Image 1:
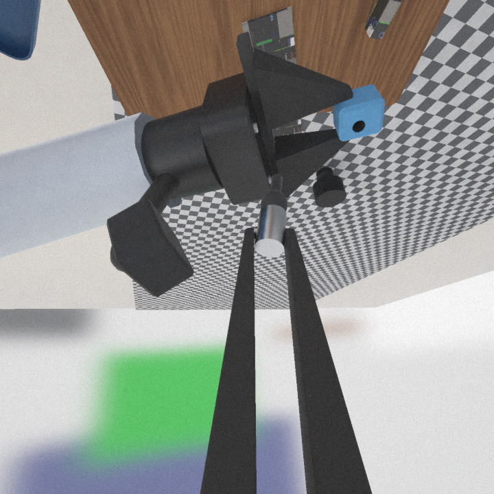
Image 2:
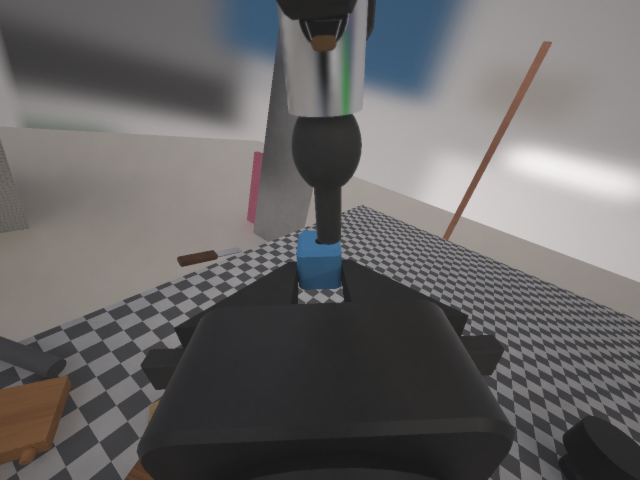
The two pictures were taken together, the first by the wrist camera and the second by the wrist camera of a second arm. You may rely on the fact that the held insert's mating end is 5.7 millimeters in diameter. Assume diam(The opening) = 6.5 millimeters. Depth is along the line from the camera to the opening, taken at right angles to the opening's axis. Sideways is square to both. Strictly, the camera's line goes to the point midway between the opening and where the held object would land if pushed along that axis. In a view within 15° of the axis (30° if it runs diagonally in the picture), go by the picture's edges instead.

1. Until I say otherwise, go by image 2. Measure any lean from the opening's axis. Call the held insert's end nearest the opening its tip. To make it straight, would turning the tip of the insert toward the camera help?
Yes
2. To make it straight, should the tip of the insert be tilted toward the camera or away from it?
The tip should be tilted 7° toward the camera.
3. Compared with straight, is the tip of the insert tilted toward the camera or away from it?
The tip is tilted 7° away from the camera.
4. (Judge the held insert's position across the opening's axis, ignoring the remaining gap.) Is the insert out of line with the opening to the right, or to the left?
right
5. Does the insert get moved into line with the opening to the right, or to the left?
left
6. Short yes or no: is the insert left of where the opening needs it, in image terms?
No
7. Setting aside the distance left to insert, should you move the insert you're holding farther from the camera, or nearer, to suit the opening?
Farther
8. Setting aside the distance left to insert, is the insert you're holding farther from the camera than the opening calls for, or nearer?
Nearer
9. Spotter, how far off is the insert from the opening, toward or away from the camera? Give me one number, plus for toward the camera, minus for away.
+47.0 mm
